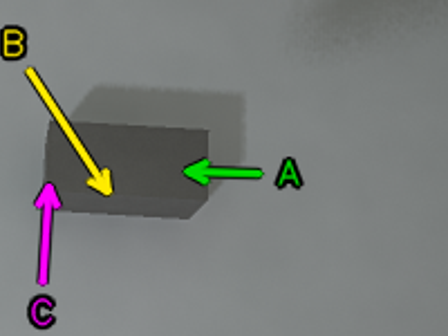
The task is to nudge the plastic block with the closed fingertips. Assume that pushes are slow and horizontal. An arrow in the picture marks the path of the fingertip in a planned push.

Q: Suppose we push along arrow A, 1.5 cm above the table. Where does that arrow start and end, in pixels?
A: From (259, 173) to (187, 171)

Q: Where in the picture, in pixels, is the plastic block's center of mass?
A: (121, 171)

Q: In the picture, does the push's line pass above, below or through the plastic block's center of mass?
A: Through it

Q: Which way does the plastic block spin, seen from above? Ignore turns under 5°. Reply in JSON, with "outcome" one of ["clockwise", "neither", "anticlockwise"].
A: {"outcome": "neither"}
